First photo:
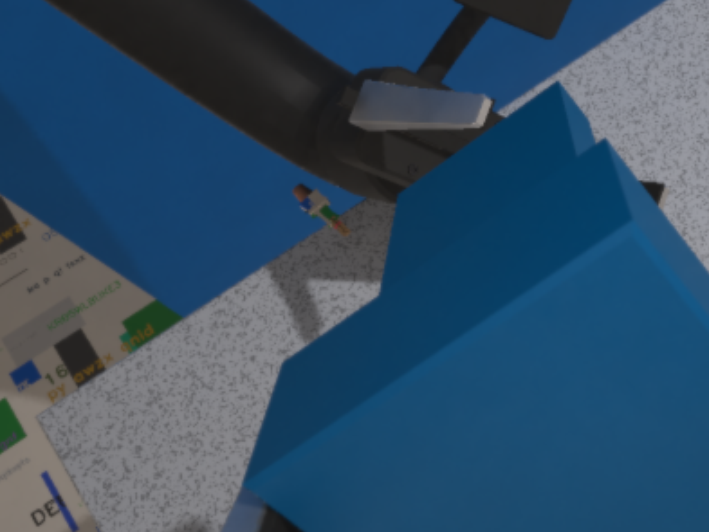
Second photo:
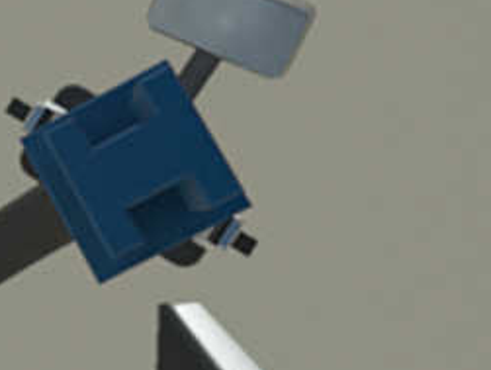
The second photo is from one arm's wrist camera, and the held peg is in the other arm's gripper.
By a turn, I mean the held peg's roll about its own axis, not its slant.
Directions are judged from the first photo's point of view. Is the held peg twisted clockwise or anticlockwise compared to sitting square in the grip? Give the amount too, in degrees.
anticlockwise, 30°
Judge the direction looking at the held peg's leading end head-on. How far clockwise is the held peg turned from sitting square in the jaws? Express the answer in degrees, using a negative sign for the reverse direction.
+30
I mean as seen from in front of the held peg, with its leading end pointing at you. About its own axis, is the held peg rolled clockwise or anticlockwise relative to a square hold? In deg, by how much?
clockwise, 30°
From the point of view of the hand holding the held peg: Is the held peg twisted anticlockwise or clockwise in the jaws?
anticlockwise
